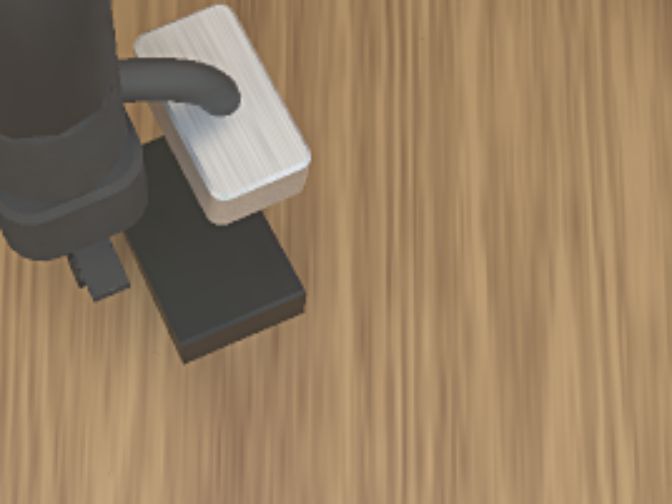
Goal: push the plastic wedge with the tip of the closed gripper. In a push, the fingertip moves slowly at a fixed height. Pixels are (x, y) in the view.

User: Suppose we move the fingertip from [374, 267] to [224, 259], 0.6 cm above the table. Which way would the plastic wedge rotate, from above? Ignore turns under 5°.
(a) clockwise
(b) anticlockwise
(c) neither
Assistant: c

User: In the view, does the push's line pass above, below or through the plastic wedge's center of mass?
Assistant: Through it
